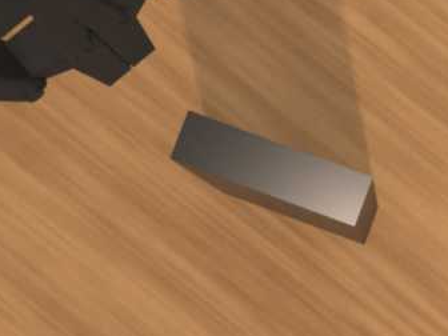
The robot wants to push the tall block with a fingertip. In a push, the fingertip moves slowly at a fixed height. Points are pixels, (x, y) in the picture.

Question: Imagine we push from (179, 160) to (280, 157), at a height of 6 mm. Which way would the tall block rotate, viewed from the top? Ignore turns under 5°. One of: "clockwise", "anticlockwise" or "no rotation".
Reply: clockwise
